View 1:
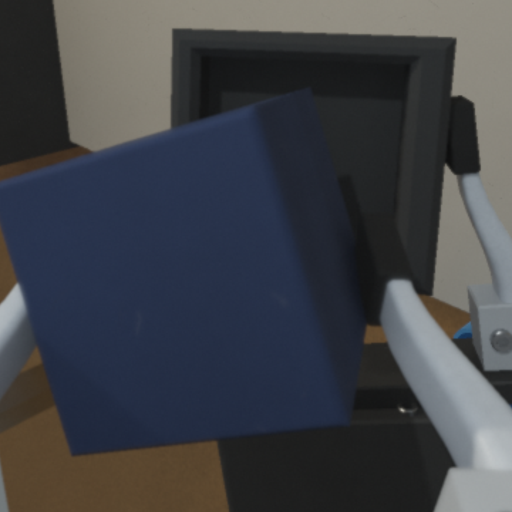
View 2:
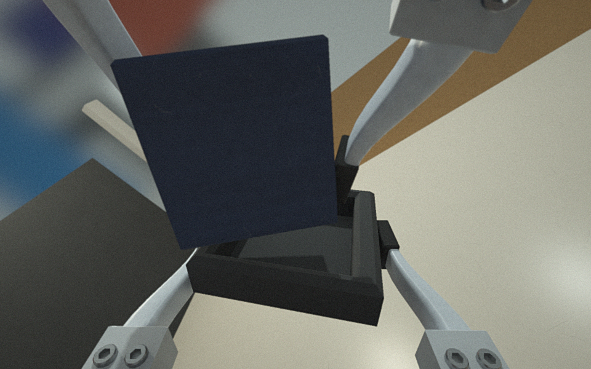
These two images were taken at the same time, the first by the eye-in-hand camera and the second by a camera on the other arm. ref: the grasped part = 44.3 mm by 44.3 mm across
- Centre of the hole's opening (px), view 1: [296, 163]
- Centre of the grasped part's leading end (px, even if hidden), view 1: [241, 214]
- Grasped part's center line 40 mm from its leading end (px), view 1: [174, 278]
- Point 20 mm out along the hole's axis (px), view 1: [290, 184]
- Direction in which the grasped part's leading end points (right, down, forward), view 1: [0.31, -0.12, 0.95]
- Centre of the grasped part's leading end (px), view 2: [260, 200]
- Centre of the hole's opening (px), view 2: [294, 217]
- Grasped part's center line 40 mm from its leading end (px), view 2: [236, 81]
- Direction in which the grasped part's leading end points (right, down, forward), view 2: [0.11, 0.89, 0.44]
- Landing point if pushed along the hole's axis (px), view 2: [262, 228]
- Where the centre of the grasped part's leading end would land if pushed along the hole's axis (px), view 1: [249, 199]

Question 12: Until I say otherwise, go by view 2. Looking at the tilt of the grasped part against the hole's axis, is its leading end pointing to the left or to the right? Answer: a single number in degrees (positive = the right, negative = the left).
6

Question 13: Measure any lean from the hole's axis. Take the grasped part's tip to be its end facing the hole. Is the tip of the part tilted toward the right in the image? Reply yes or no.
yes

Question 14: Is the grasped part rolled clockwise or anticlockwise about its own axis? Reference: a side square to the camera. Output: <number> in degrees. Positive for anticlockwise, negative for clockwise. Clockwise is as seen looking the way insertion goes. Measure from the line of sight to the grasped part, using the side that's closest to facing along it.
-4

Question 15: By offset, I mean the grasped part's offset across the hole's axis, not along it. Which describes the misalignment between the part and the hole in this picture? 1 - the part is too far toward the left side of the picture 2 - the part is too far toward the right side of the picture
1

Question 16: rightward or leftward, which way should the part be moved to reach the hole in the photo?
rightward

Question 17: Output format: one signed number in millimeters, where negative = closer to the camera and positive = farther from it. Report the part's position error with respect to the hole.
-6

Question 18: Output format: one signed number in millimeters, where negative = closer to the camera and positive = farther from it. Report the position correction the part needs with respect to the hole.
6

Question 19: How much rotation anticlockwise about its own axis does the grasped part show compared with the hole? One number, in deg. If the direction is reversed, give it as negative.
20

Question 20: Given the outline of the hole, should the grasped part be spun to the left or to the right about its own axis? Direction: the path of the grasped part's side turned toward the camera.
Left

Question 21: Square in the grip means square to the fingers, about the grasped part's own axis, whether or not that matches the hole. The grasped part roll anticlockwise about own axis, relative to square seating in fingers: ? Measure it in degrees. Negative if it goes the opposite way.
19

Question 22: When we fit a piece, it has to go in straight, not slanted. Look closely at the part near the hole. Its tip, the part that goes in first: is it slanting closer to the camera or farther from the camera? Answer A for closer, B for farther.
A

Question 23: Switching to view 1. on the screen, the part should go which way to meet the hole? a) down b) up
b

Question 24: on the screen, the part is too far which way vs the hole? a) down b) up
a

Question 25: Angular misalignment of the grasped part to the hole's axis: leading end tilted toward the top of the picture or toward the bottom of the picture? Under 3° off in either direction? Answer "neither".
neither
